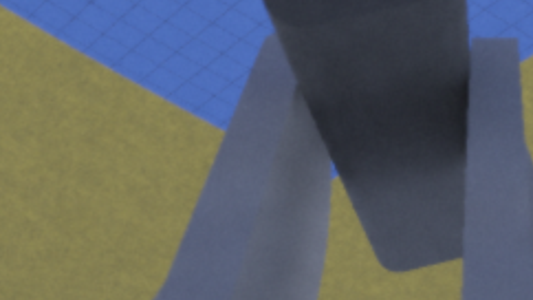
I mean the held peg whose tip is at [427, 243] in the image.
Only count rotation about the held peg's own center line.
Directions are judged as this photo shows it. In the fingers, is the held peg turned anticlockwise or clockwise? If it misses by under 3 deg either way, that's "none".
Anticlockwise

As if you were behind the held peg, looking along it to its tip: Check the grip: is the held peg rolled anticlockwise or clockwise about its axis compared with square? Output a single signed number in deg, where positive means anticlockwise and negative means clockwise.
15

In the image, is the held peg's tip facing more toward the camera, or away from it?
Away
